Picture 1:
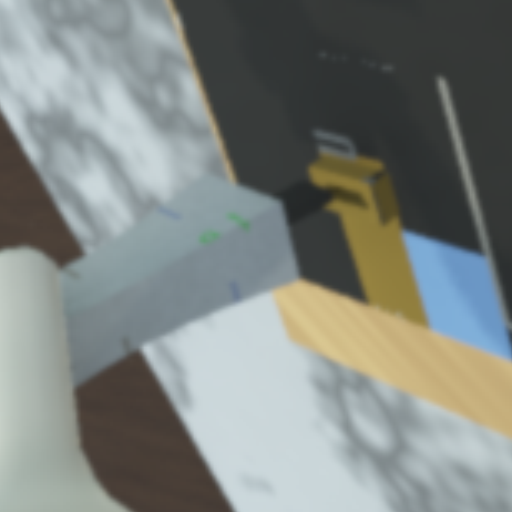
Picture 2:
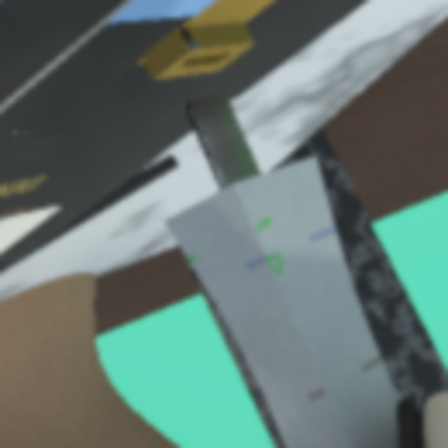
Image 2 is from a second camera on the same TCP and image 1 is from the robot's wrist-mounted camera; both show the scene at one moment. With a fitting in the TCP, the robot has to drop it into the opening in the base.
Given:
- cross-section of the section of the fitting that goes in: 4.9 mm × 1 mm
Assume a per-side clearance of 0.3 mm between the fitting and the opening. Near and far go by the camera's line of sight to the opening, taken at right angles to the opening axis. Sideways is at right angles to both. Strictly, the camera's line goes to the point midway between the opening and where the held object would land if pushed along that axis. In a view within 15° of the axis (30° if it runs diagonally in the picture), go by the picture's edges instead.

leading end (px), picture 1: (317, 188)
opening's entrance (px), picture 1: (345, 195)
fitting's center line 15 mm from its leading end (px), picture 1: (177, 265)
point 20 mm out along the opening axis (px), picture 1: (174, 323)
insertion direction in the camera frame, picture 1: [0.75, -0.52, 0.42]
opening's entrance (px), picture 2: (204, 60)
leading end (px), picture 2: (202, 99)
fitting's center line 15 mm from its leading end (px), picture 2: (282, 282)
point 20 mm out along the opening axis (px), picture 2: (324, 299)
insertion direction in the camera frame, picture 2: [-0.45, -0.84, 0.29]
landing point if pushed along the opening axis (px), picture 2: (190, 73)
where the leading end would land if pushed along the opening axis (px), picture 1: (336, 175)
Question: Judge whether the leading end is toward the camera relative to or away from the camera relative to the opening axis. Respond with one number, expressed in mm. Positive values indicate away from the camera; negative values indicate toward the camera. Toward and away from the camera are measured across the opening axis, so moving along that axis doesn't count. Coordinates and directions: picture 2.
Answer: 1.5
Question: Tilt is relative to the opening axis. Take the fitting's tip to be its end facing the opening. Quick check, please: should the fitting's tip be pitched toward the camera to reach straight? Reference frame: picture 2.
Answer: No
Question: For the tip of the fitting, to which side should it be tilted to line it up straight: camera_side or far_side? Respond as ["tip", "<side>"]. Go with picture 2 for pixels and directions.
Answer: ["tip", "far_side"]
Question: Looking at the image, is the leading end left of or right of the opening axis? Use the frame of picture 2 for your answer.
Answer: left
